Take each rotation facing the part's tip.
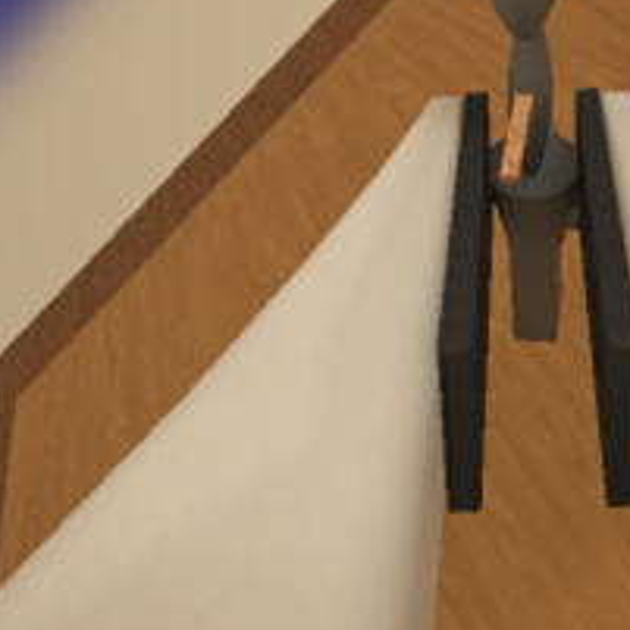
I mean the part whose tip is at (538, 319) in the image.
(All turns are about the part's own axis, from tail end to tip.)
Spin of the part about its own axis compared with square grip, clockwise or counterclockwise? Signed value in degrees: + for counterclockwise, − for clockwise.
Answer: 7.5
